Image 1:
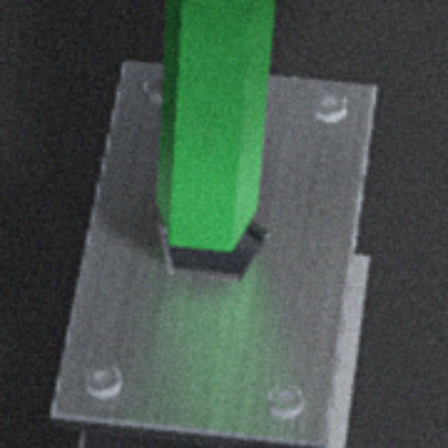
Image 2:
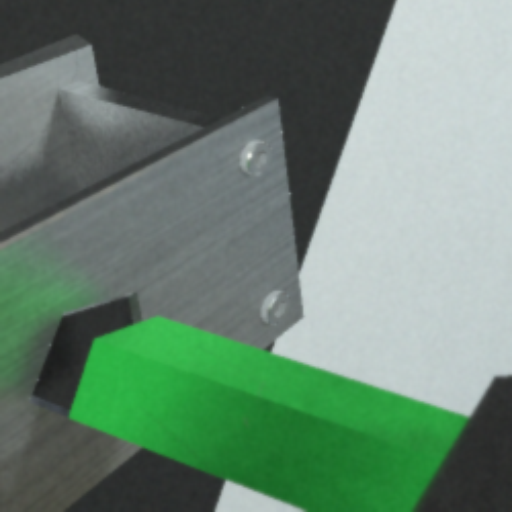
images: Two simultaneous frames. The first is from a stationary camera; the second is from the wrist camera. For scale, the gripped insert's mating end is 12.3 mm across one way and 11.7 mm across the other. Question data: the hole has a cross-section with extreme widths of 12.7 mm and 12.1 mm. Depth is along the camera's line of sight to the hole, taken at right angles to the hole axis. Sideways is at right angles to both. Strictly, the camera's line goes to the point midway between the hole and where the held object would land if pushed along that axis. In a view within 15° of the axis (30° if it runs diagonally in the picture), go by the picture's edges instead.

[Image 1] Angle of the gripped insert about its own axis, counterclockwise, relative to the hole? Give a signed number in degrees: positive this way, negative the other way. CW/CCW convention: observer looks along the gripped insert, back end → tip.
1.7
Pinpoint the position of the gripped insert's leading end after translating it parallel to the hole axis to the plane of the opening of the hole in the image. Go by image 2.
[95, 364]
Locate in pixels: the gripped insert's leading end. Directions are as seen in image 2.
[121, 374]
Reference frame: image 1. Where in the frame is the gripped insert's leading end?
[204, 217]
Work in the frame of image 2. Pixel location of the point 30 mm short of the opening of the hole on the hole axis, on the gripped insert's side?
[320, 446]
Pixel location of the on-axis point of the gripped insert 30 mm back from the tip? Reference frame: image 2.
[351, 457]
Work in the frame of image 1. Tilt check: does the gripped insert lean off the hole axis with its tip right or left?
left
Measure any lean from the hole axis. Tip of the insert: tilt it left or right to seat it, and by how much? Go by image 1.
Right by 2.1°
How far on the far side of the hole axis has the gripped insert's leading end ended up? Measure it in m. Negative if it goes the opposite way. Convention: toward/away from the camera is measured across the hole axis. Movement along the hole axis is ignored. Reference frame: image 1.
0.0002
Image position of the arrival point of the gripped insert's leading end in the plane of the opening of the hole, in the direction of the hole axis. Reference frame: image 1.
[204, 239]
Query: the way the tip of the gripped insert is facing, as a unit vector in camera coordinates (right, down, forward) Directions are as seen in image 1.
[-0.04, 0.57, 0.82]
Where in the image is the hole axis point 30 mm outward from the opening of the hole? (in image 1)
[214, 66]
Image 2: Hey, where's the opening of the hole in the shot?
[95, 357]
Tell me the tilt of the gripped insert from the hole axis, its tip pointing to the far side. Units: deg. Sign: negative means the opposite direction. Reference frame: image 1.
0.3
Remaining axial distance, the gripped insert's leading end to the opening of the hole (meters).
0.0039 m
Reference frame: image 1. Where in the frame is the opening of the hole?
[211, 240]
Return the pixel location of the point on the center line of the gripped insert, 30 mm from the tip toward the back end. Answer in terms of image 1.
[216, 41]
